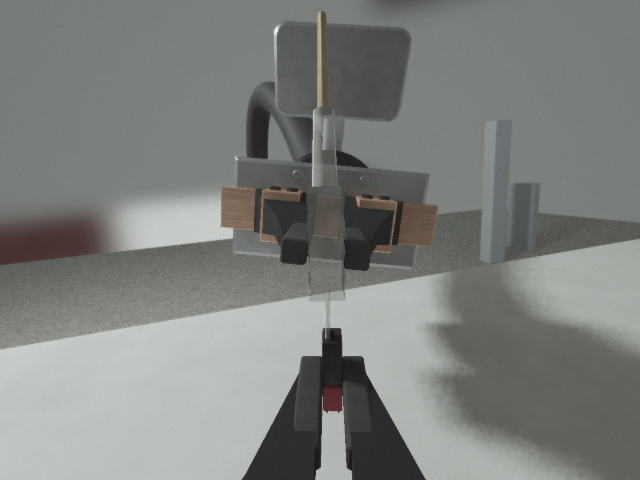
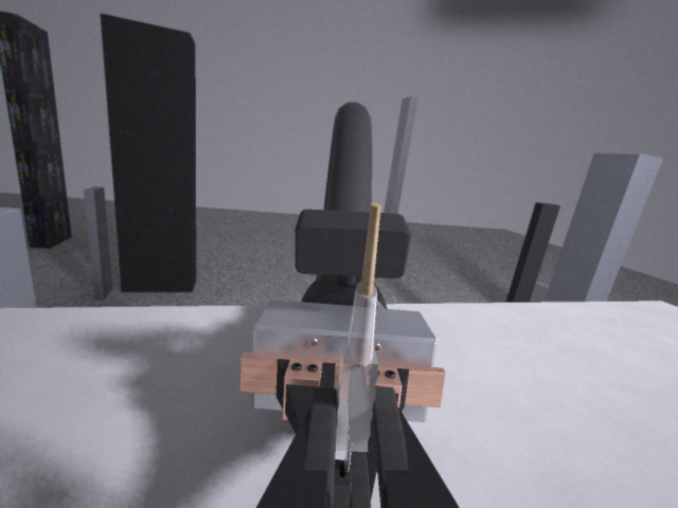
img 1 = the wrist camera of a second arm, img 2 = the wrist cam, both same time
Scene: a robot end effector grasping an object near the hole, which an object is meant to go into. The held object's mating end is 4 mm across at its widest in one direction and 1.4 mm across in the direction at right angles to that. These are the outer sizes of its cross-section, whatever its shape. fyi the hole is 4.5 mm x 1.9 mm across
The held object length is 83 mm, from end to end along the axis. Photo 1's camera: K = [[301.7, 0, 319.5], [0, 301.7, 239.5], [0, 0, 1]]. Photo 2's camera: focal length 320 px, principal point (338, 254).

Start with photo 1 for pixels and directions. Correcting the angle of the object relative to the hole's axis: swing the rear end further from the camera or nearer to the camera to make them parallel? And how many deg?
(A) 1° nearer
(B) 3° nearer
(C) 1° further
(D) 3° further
B

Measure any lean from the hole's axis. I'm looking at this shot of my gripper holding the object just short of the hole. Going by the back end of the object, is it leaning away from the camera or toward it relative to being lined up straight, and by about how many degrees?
Away from the camera, 3°

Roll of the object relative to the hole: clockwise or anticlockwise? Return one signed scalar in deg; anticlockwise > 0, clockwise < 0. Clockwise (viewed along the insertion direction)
2

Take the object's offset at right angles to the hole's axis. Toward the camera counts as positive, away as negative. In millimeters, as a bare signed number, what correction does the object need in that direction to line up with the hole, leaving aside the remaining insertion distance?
-1.4

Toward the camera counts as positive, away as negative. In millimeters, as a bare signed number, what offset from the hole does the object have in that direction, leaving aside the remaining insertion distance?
1.4
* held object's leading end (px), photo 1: (327, 336)
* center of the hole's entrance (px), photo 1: (331, 334)
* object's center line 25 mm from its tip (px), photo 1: (325, 251)
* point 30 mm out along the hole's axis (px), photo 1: (330, 234)
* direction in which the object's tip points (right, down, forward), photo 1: [0.02, 0.99, 0.17]
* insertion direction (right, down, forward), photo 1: [0.02, 0.98, 0.21]
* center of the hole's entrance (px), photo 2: (342, 470)
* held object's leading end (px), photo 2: (346, 466)
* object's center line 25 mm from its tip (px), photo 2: (353, 403)
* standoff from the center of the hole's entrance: 0.02 cm
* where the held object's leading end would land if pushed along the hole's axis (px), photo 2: (346, 466)
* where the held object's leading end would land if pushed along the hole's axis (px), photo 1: (327, 336)
